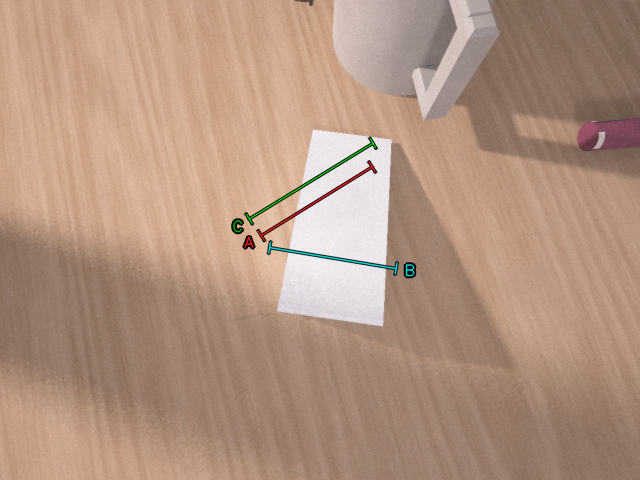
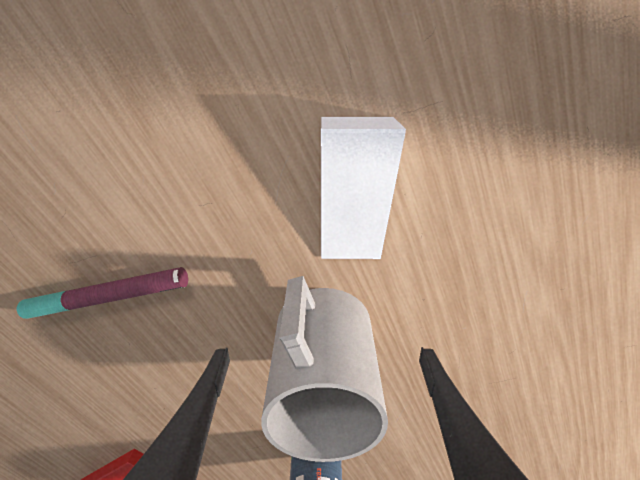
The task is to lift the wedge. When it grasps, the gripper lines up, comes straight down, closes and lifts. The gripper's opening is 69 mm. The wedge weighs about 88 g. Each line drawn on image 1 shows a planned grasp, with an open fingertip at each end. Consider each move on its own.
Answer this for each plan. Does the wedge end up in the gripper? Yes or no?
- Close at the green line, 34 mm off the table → No
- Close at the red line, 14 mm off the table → No
